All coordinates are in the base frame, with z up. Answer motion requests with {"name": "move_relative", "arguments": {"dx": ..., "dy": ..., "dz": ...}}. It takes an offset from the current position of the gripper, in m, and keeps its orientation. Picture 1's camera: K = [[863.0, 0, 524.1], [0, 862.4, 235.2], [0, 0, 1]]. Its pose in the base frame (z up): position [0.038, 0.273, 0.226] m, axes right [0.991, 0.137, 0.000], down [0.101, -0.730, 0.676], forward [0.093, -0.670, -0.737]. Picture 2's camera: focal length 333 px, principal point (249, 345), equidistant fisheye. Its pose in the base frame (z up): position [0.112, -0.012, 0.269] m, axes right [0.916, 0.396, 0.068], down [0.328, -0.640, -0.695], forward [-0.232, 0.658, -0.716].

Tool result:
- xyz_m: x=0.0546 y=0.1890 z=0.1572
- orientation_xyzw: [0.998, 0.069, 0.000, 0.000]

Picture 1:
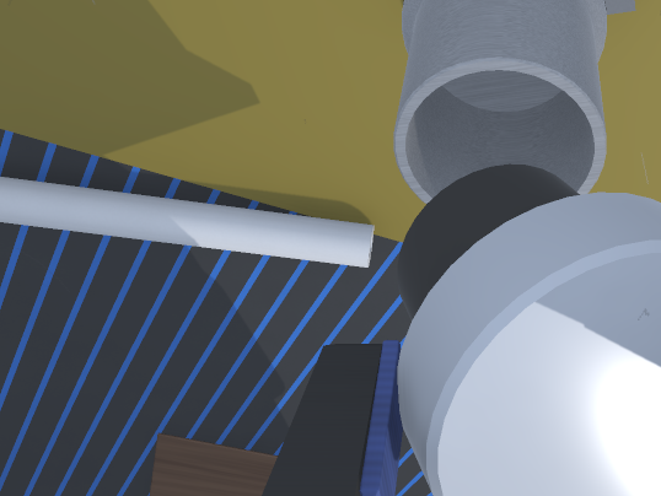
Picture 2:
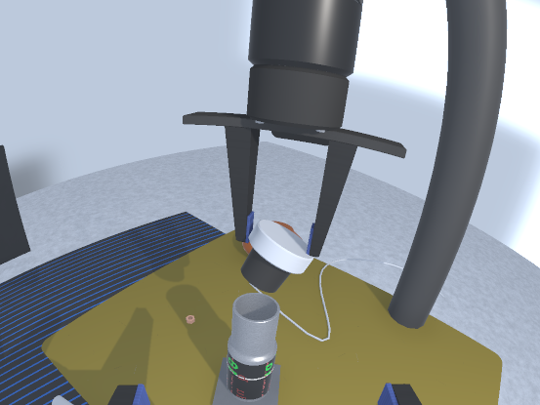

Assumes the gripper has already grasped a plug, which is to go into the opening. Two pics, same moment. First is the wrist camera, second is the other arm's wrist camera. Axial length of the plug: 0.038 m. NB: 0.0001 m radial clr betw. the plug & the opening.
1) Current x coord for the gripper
0.0546
